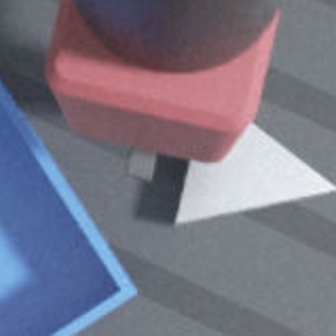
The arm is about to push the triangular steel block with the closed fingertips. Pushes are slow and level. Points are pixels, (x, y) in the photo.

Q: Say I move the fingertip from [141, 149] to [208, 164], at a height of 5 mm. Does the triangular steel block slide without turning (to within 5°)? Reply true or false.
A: true
